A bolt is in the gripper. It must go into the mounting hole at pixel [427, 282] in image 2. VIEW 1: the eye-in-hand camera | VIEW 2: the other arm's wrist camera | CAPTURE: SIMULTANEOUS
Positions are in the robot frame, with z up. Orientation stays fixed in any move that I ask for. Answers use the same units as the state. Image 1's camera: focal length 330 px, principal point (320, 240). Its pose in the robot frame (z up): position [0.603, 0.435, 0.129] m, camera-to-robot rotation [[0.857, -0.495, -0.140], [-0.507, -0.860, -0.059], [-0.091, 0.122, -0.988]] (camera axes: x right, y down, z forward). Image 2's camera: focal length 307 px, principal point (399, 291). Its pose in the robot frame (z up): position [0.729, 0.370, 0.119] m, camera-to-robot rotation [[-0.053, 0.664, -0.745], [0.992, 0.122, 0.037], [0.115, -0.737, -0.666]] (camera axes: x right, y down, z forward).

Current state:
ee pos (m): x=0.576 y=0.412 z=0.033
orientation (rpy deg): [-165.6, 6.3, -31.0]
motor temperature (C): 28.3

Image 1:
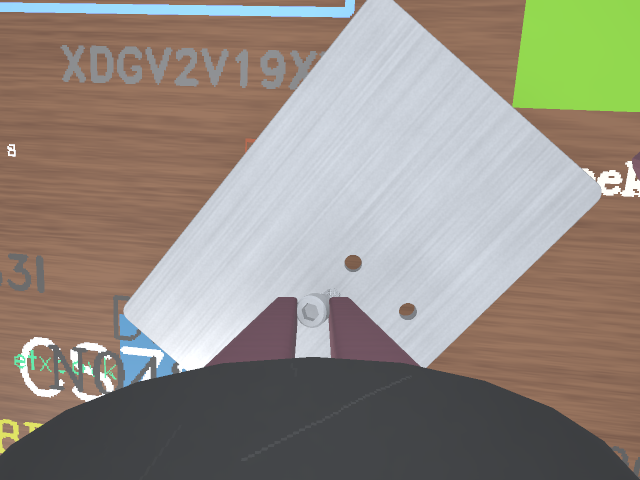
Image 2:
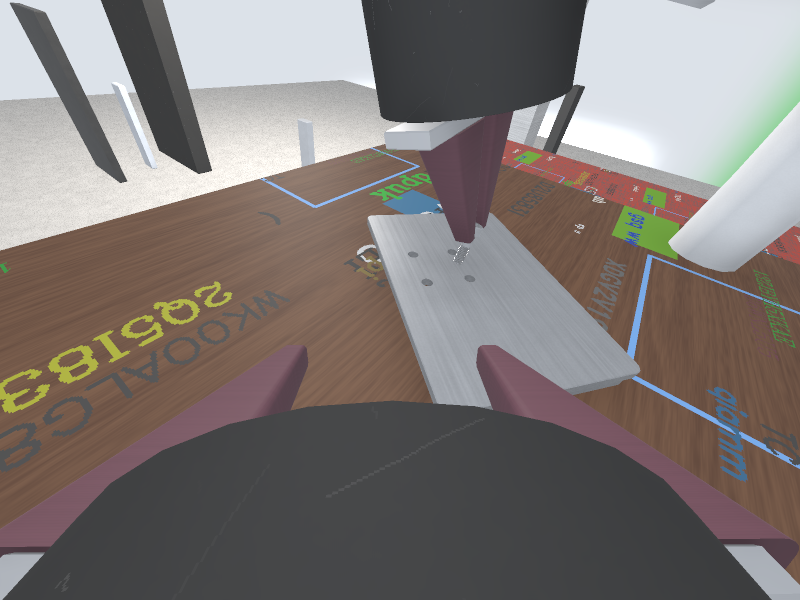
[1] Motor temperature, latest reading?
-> 28.3 C
